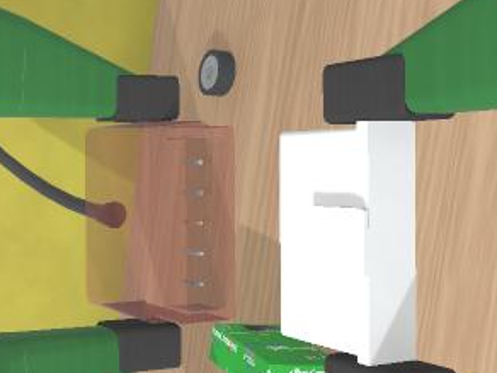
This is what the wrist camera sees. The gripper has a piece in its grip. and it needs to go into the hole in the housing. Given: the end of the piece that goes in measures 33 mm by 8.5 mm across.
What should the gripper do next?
It's lined up and straight, so slide it straight in.
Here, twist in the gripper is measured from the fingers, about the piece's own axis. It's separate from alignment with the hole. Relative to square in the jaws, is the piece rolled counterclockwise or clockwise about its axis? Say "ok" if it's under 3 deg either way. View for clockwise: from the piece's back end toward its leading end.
ok
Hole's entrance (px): (206, 223)
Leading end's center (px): (299, 233)
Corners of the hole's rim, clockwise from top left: (185, 136), (225, 137), (226, 308), (186, 312)
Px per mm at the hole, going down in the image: 5.1
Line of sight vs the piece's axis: 43.5 deg
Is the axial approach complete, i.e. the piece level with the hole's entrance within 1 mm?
No
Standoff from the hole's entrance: 24.5 mm
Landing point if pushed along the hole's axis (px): (206, 223)
